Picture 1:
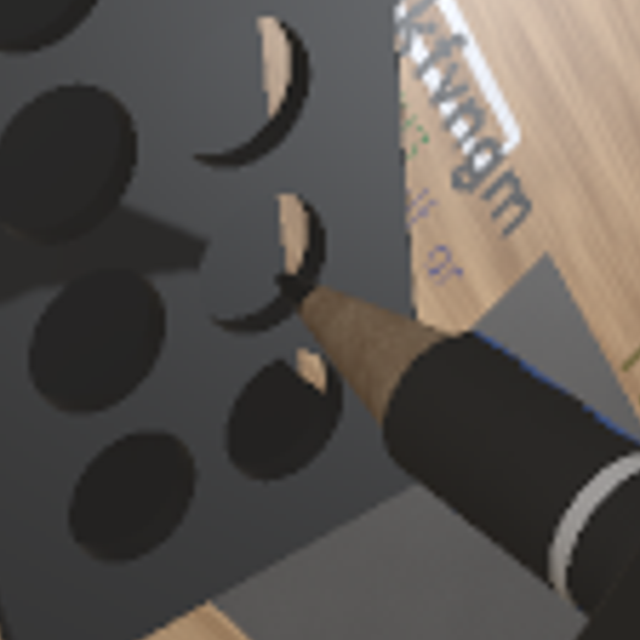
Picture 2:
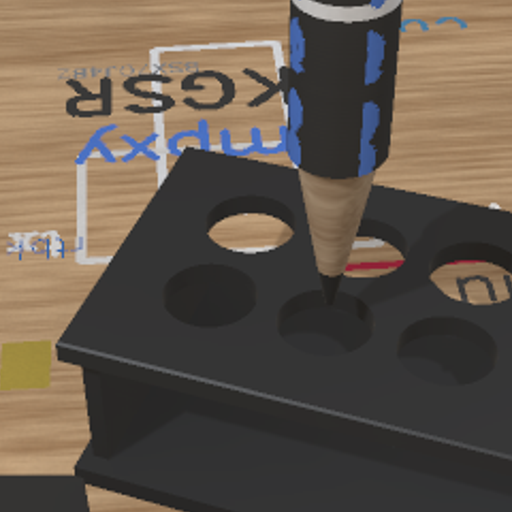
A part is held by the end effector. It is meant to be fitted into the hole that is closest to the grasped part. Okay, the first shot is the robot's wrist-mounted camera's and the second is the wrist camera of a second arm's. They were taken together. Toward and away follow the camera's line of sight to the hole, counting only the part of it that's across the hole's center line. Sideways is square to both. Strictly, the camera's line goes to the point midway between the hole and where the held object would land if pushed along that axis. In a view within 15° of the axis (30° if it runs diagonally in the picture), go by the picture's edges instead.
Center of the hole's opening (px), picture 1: [263, 264]
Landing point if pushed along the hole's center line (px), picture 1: [260, 262]
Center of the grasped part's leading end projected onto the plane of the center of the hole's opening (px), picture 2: [328, 321]
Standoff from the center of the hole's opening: 3.8 mm
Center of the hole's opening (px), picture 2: [325, 321]

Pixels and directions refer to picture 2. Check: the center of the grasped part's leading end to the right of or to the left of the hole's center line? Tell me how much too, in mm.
0.4 mm right
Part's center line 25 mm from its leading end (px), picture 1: [431, 392]
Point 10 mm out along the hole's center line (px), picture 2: [328, 270]
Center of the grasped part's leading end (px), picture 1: [281, 278]
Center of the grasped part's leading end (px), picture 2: [329, 302]

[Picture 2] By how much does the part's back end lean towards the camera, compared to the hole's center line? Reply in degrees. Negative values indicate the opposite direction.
0
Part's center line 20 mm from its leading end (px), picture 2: [335, 192]

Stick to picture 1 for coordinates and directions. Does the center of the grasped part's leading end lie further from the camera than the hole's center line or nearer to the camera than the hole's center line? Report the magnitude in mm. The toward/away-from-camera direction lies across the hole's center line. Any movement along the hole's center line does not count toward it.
0.5 mm nearer

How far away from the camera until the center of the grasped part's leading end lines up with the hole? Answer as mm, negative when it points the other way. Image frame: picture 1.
0.5
